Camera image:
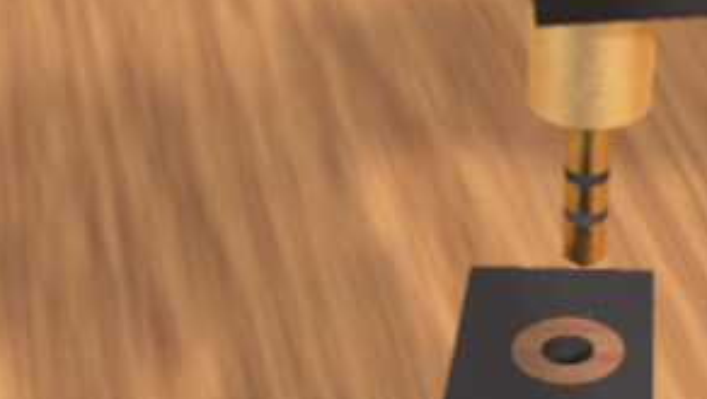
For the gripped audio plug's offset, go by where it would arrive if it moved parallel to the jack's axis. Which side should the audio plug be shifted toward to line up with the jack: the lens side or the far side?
the lens side
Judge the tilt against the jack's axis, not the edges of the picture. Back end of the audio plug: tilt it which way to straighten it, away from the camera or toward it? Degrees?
Away from the camera, 1.5°
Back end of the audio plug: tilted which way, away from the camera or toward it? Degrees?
Toward the camera, 1.5°
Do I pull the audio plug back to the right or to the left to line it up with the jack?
left
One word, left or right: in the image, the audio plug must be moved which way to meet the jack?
left
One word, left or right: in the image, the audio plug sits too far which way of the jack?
right
